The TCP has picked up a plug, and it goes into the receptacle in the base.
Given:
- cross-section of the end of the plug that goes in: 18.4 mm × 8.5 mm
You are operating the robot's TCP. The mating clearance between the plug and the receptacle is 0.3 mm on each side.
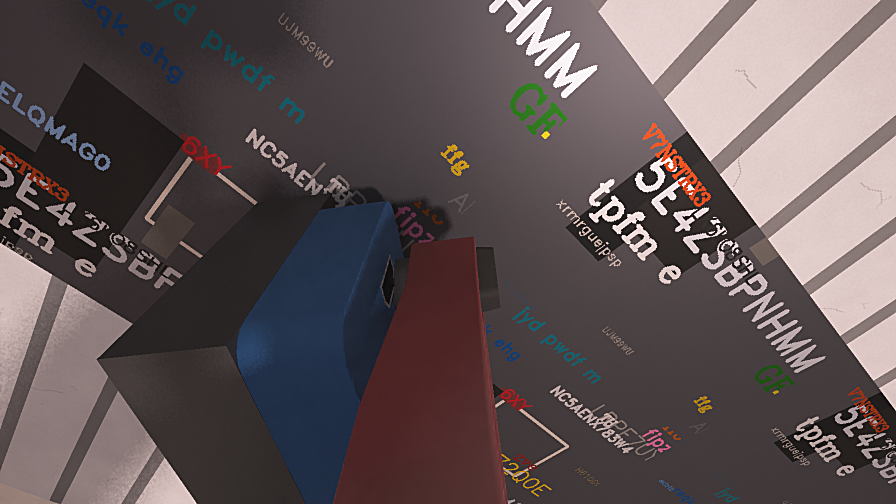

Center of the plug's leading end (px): x=396, y=288
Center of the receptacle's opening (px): x=388, y=282
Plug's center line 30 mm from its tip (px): x=484, y=278
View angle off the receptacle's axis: 77°
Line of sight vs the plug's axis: 77°
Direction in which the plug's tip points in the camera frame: [-0.99, 0.12, 0.10]
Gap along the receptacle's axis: 2.9 mm
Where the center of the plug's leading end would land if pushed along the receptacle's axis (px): x=388, y=289
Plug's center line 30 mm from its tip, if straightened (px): x=484, y=278

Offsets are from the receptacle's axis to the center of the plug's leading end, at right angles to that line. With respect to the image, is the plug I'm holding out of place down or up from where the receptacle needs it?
down

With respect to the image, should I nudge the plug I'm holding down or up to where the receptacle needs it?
up

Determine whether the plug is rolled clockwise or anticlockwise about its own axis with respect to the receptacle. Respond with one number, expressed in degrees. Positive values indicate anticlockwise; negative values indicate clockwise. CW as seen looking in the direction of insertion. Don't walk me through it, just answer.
24
